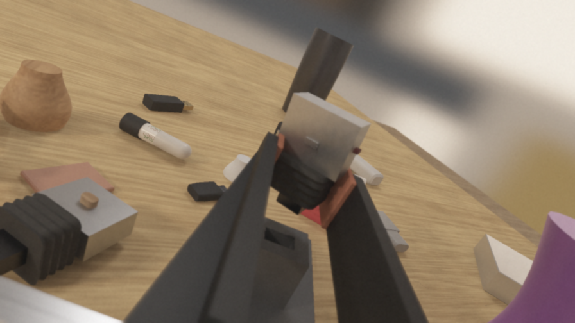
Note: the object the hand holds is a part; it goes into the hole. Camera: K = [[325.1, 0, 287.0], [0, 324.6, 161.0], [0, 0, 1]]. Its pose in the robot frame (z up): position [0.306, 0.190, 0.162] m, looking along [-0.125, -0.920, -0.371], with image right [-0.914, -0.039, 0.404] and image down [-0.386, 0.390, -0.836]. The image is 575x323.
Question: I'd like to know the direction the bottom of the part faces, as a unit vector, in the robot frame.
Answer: [-0.07, -0.02, -1.00]
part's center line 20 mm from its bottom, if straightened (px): (309,169)
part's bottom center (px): (290,205)
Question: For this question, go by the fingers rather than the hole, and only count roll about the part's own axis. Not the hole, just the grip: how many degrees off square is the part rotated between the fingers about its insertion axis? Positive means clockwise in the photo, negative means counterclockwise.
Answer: 28.3°
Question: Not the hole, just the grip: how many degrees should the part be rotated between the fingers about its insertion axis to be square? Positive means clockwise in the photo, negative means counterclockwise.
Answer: -28.3°
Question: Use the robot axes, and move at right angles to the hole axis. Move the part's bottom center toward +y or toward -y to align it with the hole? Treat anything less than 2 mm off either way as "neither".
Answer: +y
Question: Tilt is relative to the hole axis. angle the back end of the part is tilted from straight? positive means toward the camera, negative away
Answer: +2.0°
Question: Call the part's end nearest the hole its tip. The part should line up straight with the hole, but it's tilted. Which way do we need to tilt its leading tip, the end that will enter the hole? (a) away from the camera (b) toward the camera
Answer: b
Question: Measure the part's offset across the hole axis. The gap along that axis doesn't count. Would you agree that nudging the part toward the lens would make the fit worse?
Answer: No
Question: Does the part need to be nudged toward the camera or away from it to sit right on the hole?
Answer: Toward it
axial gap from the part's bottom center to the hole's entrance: 10 mm
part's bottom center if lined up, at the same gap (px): (289,220)
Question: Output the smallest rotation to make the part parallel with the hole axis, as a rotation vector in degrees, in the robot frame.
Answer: [1, -4, 0]
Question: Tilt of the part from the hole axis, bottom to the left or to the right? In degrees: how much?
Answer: 3.6° right
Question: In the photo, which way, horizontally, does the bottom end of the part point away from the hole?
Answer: Right
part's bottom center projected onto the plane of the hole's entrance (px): (281,222)
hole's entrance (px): (279,237)
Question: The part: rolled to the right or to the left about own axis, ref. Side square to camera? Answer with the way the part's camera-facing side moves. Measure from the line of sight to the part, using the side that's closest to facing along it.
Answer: left
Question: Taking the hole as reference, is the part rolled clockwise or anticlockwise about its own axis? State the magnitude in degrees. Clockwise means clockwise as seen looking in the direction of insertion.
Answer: 28.4° clockwise
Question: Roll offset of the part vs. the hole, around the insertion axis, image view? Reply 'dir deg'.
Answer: cw 28.4
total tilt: 4.1°
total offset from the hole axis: 12 mm
